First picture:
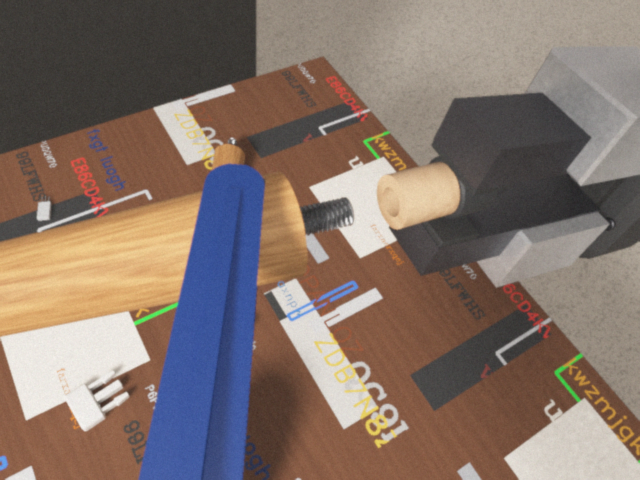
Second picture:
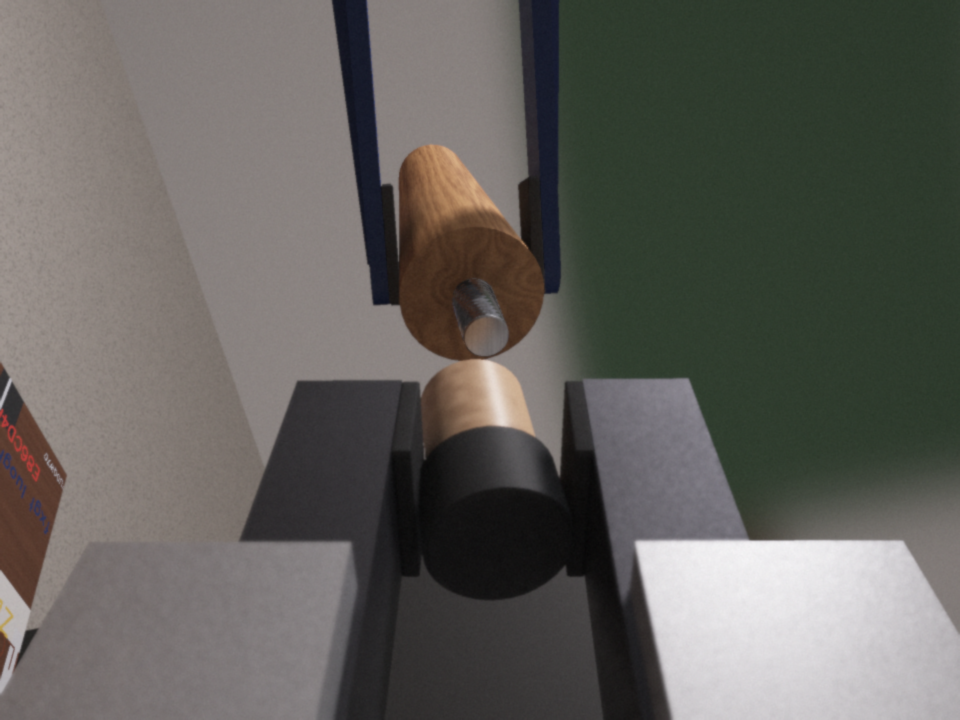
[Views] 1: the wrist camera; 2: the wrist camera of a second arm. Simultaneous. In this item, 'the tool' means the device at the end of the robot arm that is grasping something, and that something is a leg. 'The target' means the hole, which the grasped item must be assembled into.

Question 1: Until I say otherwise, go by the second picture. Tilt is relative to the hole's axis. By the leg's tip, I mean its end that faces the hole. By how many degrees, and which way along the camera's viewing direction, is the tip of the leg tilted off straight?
3° toward the camera
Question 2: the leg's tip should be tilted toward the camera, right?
no
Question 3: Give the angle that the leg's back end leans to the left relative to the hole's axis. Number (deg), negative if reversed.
+2
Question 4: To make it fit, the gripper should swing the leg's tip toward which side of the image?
Left
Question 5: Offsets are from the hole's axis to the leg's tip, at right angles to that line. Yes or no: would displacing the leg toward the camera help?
No
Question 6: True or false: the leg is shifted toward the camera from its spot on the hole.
True
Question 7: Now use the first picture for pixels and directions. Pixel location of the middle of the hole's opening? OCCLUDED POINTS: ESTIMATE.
(391, 202)
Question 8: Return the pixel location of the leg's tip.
(348, 211)
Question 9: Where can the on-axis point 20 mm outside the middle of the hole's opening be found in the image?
(327, 219)
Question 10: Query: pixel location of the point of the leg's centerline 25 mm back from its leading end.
(256, 231)
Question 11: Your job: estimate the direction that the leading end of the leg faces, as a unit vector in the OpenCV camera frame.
[0.93, -0.22, 0.31]
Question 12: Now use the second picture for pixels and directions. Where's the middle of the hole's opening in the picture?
(471, 403)
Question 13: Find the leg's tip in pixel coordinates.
(486, 336)
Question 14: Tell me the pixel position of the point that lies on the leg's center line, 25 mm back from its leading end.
(466, 279)
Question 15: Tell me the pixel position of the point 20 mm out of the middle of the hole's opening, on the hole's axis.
(458, 336)
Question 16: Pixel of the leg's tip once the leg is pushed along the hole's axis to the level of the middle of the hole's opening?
(499, 388)
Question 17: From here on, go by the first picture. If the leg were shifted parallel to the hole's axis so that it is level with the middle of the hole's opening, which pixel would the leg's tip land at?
(398, 197)
